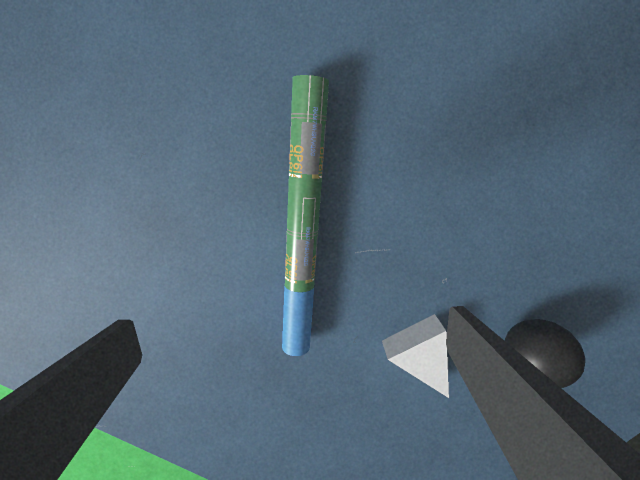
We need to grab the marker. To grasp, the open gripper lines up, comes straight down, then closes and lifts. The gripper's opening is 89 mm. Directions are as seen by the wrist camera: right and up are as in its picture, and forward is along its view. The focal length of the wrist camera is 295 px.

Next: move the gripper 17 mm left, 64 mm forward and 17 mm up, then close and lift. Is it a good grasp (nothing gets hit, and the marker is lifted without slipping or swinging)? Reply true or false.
false
